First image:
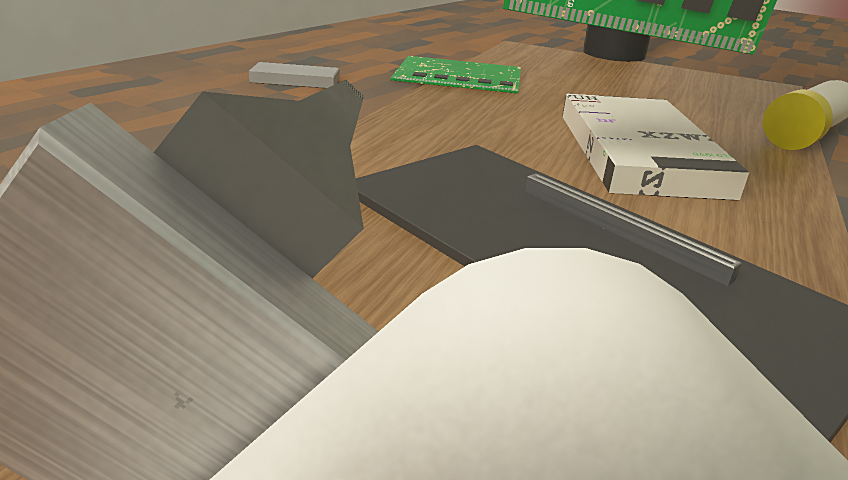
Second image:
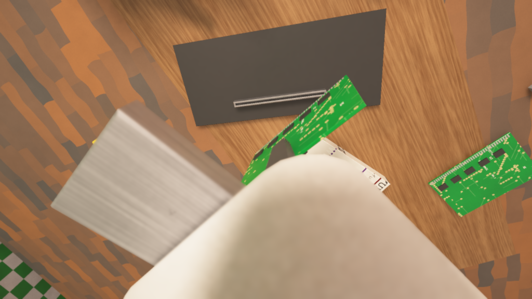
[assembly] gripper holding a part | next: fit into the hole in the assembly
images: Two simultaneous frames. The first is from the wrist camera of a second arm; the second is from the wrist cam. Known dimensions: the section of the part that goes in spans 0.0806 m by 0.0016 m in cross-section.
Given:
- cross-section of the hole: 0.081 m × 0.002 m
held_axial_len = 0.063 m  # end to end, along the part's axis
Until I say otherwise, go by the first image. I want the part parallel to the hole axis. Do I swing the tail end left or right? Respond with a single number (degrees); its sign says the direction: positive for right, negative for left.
-5

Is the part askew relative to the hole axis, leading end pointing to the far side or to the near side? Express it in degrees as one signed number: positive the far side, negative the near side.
4

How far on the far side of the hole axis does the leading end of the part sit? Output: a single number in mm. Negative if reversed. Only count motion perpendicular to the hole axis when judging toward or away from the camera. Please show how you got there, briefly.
The first image: leading end at [625, 30], hole at [622, 214]
The second image: leading end at [296, 119], hole at [278, 99]
Let g be the gap along the axis, d the offset away from the first image's camera, and s the offset to the right in the first image
s ≈ -12.4 mm
In the first image it looks 57.8 mm out along the axis: 0.91 g + 0.42 d + 0.01 s = 57.8
In the second image it looks 13.7 mm across the axis (right is positive): 0.69 d - 0.72 s = 13.7
Solving: g = 60.5 mm, d = 6.9 mm
Final answer: 6.9

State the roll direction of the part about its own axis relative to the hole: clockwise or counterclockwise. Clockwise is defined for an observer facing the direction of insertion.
Counterclockwise
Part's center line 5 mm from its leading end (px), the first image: [630, 15]
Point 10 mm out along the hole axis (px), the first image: [628, 188]
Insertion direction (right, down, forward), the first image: [-0.06, 0.87, 0.49]
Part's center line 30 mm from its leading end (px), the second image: [292, 136]
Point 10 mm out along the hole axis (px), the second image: [278, 102]
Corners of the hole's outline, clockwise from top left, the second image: [236, 103], [322, 92], [322, 94], [237, 105]
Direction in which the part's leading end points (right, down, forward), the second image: [0.20, -0.45, 0.87]
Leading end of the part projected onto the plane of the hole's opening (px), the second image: [294, 97]
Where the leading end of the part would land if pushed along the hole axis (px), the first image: [589, 199]

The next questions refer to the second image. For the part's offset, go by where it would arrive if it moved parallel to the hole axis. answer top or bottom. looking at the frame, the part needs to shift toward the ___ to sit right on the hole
bottom

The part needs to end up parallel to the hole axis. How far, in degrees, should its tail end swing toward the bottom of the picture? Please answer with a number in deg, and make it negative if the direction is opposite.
0
